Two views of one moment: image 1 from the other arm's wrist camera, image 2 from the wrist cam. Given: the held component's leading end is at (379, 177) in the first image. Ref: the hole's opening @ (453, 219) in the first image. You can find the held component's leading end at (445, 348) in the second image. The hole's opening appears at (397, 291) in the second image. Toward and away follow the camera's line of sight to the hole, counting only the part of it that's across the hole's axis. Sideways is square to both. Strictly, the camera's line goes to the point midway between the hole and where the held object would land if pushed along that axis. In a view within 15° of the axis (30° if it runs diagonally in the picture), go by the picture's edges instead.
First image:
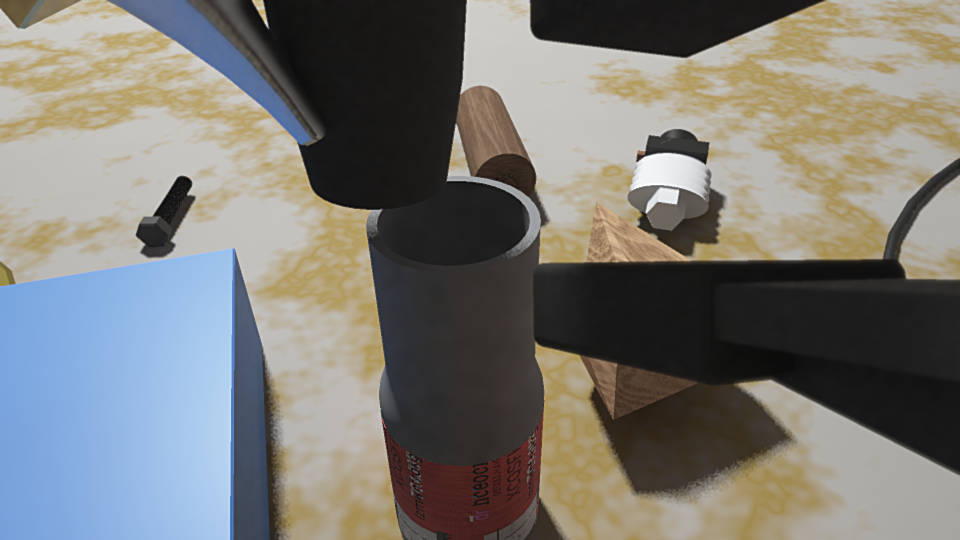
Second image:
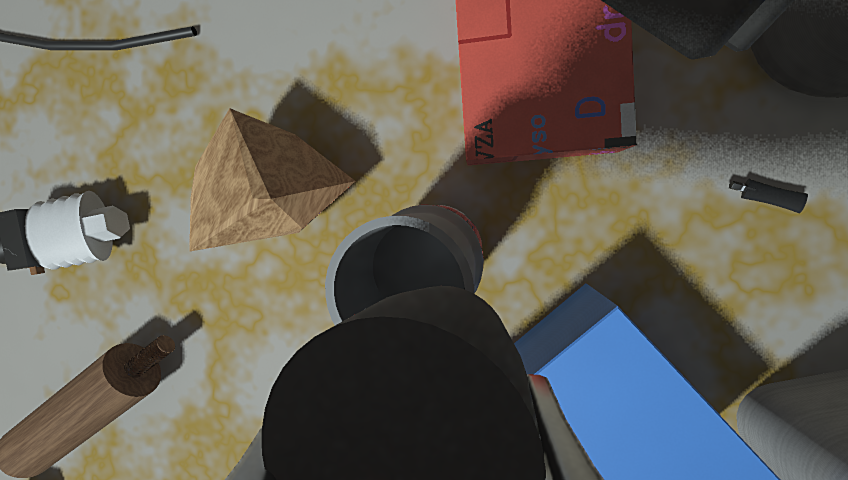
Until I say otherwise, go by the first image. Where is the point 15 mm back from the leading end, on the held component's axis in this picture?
(373, 98)

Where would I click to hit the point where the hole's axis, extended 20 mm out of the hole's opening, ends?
(449, 130)

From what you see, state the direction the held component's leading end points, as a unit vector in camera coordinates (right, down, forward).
[-0.02, 0.83, 0.55]

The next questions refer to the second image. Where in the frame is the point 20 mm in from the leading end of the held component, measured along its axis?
(425, 391)

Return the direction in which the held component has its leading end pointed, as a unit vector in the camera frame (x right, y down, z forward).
[0.22, -0.07, 0.97]

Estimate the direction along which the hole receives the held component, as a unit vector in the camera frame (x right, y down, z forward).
[0.14, -0.07, 0.99]

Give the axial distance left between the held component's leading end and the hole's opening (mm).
14.3 mm

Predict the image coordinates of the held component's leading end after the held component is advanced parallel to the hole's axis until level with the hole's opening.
(450, 327)

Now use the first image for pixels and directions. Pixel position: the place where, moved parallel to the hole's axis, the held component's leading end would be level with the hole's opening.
(387, 240)

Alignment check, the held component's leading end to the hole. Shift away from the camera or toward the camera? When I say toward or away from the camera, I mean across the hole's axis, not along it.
Away

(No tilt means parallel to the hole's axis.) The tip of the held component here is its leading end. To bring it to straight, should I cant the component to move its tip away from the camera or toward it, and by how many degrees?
Tip away from the camera, 3.8°

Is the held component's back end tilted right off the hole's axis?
Yes

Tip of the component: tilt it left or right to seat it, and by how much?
Right by 2.4°
